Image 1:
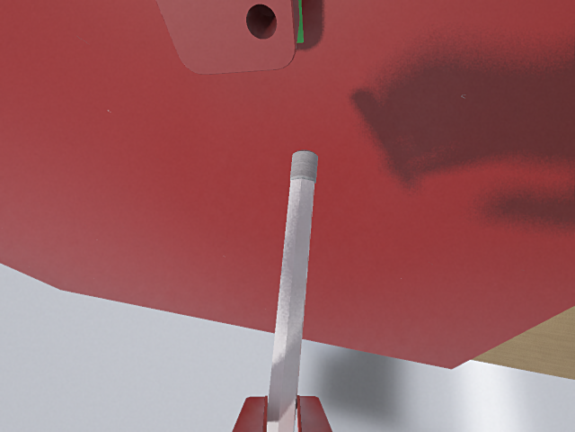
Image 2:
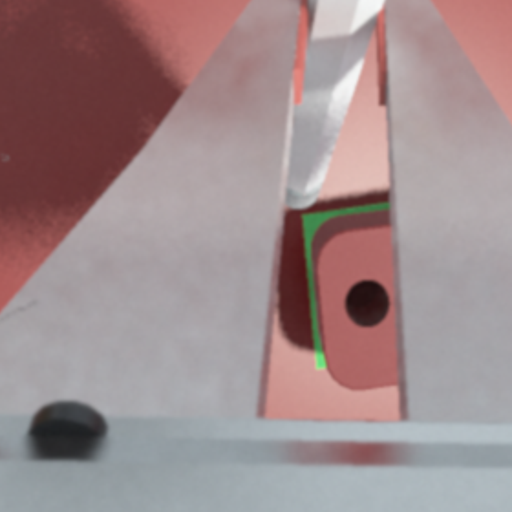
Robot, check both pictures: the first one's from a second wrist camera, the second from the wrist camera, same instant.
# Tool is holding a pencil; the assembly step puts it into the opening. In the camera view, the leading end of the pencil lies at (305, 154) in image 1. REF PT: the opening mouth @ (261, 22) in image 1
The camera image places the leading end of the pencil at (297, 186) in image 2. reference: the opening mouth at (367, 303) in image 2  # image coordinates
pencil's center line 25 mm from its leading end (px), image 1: (300, 211)
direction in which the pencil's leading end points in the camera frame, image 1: [0.10, -0.97, 0.22]
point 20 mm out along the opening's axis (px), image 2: (376, 322)
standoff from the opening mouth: 36.8 mm
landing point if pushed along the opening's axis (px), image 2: (292, 171)
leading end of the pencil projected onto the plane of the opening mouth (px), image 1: (308, 103)
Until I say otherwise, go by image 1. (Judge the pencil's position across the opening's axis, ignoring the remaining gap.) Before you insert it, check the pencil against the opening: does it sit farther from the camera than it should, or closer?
Farther
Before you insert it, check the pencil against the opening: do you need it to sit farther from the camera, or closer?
Closer
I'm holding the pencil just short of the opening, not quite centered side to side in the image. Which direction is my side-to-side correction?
Leftward.
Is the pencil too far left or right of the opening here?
right
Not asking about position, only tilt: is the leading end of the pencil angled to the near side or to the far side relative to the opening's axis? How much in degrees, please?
21.6° to the near side
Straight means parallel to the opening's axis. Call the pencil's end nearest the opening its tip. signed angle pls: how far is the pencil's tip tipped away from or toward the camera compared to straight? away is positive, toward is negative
-21.6°
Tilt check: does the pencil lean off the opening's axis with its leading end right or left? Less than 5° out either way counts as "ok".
ok
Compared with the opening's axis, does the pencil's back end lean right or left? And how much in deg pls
1.5° right
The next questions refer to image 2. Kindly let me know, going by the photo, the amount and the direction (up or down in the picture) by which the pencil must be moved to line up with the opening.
Down, 34.8 mm
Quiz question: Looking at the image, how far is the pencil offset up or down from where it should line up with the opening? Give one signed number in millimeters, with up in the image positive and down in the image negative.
+34.8 mm
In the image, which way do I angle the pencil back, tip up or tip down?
Tip up
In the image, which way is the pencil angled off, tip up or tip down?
Tip down
